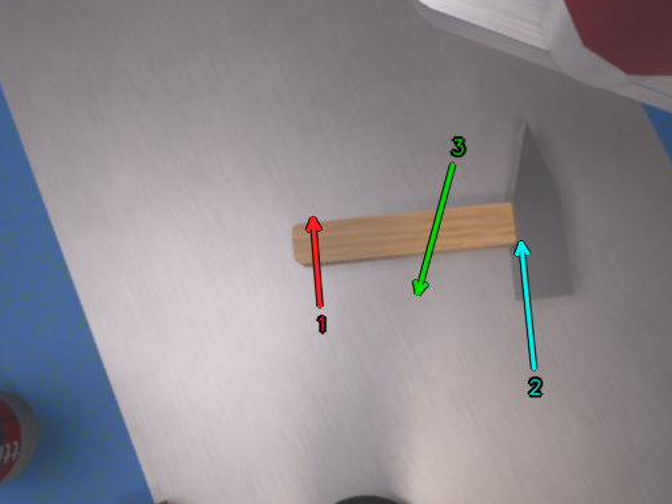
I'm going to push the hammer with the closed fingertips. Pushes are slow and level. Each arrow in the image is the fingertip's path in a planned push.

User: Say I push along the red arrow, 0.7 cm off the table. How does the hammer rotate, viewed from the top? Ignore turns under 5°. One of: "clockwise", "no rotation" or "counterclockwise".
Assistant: clockwise
